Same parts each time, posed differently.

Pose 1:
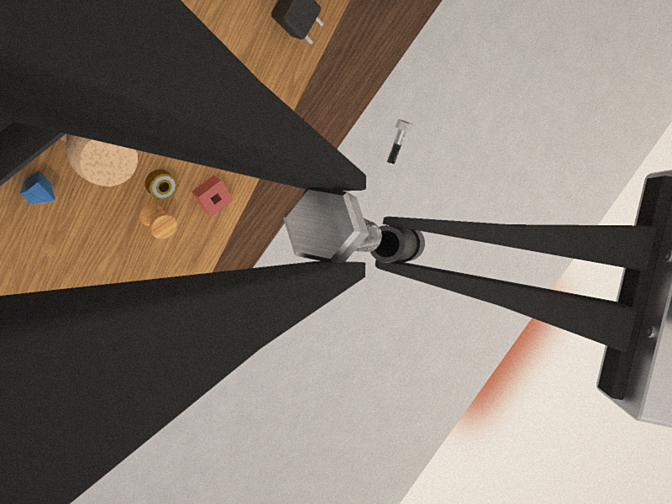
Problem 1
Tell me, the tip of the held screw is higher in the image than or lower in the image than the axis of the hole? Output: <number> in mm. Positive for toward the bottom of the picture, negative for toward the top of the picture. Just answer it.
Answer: -3.3

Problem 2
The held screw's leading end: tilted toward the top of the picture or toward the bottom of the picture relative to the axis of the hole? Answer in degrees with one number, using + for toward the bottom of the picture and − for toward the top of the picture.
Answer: 3

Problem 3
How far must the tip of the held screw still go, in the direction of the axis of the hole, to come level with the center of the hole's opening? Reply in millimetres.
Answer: Unclear from nearly end-on: roughly 32 to 55 mm. A look from the side would help.

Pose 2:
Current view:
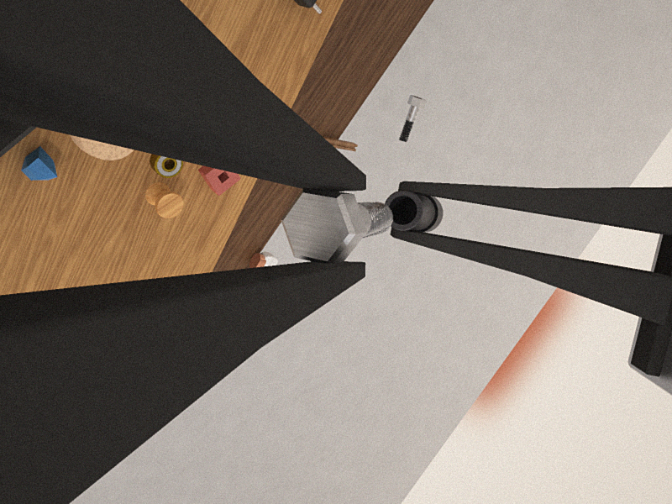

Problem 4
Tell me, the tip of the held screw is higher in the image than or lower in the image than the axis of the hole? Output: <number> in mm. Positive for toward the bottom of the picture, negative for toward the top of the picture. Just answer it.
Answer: 3.7

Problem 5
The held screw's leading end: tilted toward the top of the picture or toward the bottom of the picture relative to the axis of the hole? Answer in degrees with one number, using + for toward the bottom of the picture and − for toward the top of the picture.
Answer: -3

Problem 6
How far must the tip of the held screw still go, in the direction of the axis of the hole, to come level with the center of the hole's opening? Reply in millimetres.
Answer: Unclear from nearly end-on: roughly 21 to 42 mm. A look from the side would help.

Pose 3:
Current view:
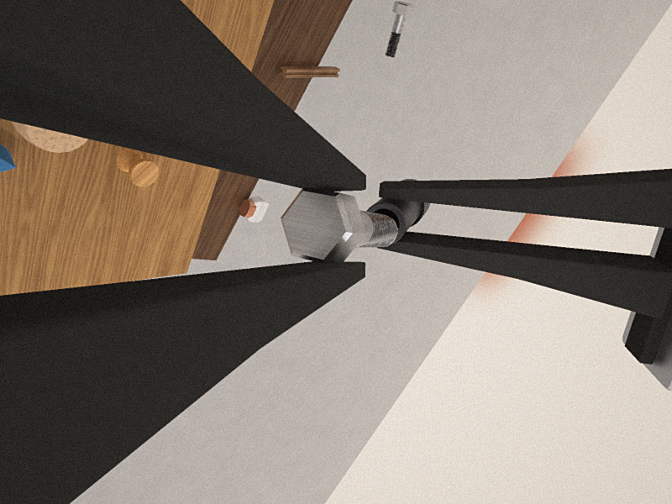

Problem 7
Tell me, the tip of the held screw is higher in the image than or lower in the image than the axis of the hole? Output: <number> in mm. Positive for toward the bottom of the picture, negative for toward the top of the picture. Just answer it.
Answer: -0.6

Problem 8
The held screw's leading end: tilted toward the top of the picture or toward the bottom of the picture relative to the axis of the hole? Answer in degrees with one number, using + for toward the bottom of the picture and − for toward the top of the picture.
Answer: 16

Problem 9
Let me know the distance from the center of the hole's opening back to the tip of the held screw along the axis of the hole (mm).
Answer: 12.0 mm

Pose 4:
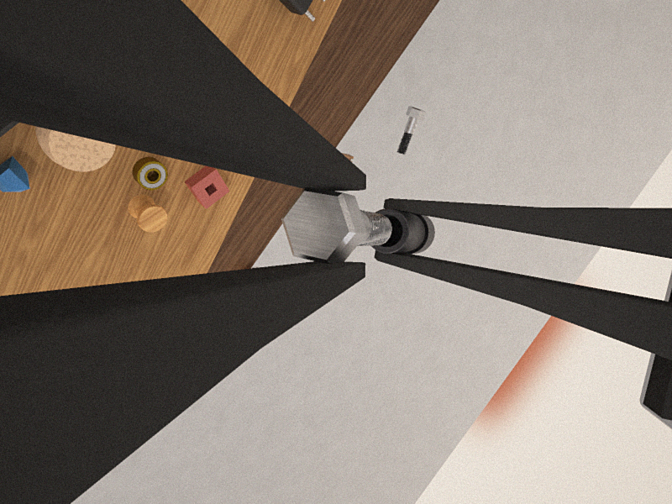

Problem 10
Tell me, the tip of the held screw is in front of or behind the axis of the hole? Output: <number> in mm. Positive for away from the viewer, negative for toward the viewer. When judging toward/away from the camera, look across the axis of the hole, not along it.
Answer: 1.7

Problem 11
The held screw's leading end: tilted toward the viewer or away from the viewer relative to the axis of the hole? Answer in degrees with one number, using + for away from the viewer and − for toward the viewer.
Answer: 0

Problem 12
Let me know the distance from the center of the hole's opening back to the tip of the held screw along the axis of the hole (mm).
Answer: 7.5 mm
